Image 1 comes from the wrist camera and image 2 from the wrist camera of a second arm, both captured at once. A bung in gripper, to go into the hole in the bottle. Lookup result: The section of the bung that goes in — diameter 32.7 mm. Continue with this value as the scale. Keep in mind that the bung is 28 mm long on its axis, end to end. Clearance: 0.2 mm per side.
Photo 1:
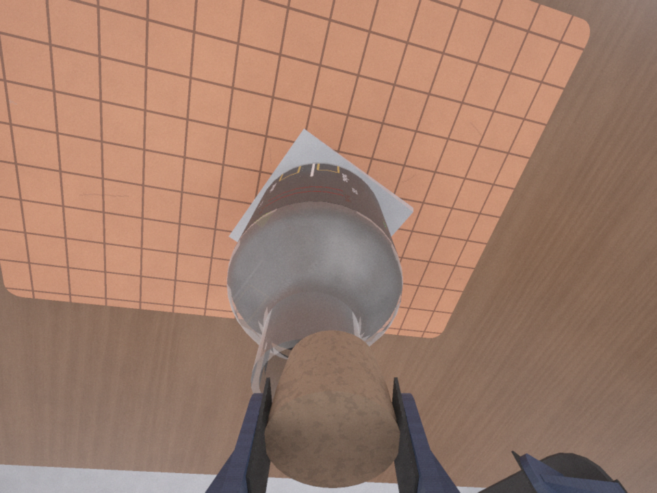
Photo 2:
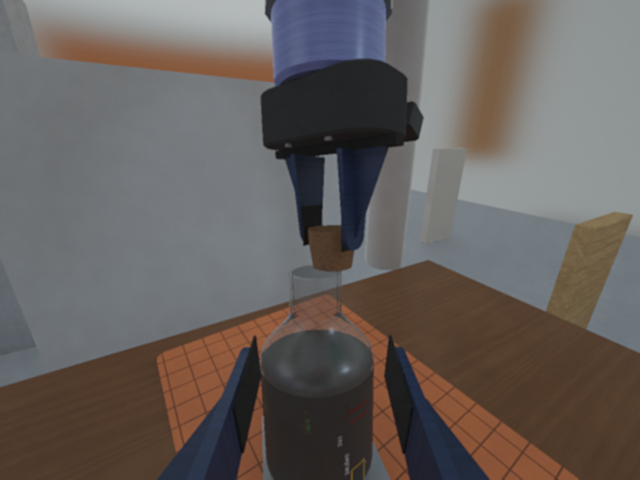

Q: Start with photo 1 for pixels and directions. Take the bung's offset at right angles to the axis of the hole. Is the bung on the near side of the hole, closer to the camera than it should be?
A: Yes
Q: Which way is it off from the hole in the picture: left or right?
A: Right
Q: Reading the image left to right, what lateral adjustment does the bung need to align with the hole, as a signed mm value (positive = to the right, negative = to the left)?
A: -7.6 mm
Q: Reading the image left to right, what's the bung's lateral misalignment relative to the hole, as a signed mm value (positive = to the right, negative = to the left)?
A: +7.6 mm
